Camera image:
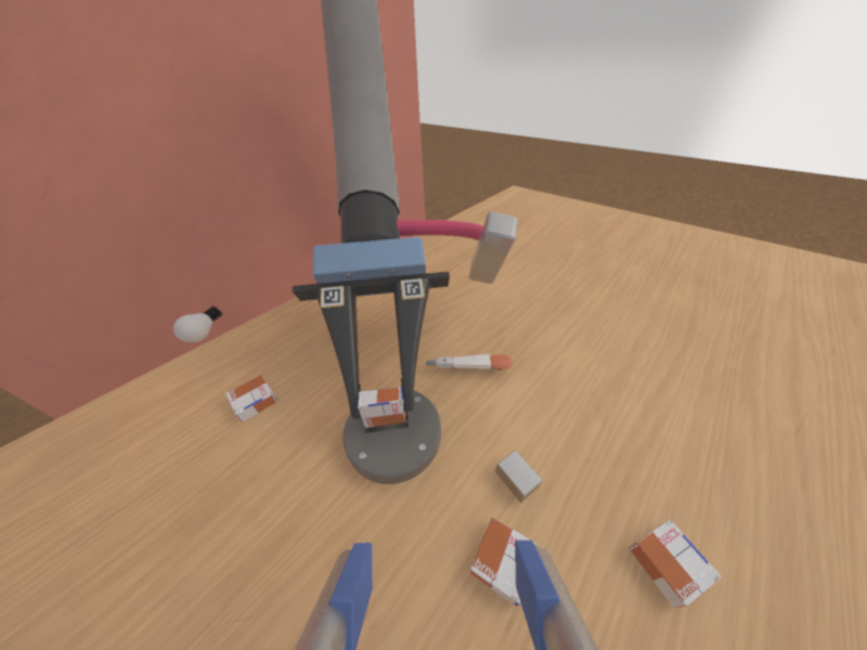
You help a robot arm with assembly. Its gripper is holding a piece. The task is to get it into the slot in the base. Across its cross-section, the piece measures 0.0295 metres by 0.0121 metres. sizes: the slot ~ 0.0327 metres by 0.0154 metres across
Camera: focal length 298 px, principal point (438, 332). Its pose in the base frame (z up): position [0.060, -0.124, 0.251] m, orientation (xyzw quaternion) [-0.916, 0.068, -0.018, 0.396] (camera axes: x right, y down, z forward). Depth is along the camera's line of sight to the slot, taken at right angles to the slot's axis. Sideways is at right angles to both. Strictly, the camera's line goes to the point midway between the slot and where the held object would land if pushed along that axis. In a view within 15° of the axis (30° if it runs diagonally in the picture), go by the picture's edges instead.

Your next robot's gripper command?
It's lined up and straight, so guide it straight in.
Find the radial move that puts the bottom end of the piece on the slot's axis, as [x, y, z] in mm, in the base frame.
[0.0, 0.0, 0.0]
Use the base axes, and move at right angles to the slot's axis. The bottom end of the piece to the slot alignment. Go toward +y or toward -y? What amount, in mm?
0.0 mm
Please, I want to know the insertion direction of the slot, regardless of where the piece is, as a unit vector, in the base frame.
[0.00, 0.00, -1.00]
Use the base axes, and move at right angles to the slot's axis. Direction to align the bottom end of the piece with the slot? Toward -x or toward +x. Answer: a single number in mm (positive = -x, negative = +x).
0.0
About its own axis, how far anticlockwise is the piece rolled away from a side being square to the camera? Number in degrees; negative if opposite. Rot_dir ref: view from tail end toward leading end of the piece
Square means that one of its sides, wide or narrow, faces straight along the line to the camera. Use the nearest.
-12
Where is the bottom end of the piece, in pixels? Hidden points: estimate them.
(385, 418)
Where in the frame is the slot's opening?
(386, 421)
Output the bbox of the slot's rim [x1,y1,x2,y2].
[364, 409, 408, 433]
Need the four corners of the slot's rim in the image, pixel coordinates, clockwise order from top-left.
(365, 415), (407, 409), (408, 427), (364, 433)
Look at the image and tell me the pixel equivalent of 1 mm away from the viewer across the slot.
1.1
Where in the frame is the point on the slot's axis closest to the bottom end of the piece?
(385, 418)
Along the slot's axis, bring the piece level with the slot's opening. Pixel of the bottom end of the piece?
(386, 421)
